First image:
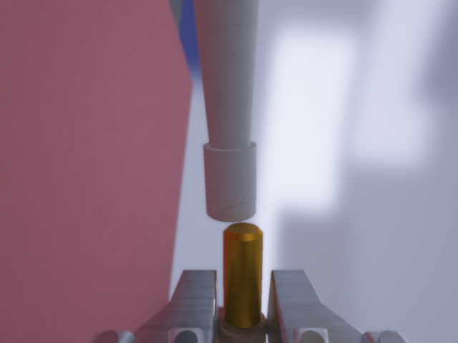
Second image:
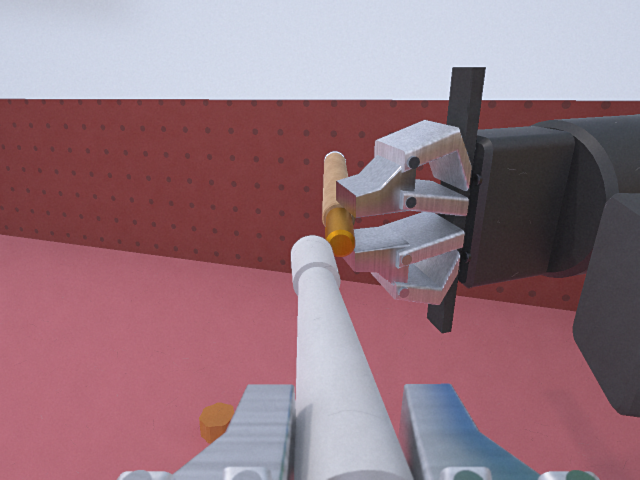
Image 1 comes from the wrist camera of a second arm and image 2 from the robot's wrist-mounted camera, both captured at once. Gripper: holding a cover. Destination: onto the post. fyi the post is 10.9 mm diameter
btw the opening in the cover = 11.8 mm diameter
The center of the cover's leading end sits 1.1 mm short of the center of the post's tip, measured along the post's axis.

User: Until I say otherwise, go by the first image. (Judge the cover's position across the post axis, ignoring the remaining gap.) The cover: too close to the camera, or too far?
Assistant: Too far
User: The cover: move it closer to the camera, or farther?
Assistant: Closer
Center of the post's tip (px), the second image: (340, 245)
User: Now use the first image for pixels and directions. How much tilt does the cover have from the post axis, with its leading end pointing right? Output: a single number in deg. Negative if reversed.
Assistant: 1.2
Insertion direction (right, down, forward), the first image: [0.00, 0.98, 0.20]
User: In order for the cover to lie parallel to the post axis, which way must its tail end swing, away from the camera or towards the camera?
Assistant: Away
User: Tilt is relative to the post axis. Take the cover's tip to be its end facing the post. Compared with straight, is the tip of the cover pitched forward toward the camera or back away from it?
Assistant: The tip is pitched back away from the camera.
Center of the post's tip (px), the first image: (243, 227)
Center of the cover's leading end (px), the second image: (311, 254)
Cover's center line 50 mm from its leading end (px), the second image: (327, 341)
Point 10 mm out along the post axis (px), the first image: (243, 191)
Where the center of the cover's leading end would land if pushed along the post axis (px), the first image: (231, 214)
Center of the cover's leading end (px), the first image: (231, 211)
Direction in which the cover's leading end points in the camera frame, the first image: [0.02, 0.95, 0.31]
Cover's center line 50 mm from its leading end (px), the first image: (227, 29)
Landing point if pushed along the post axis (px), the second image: (311, 253)
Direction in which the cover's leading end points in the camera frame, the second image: [-0.10, -0.41, 0.91]
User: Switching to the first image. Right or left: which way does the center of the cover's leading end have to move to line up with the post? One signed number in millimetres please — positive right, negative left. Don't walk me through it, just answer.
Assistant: 3.4
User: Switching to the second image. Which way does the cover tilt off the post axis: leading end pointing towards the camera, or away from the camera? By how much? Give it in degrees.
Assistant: Towards, 1.3°
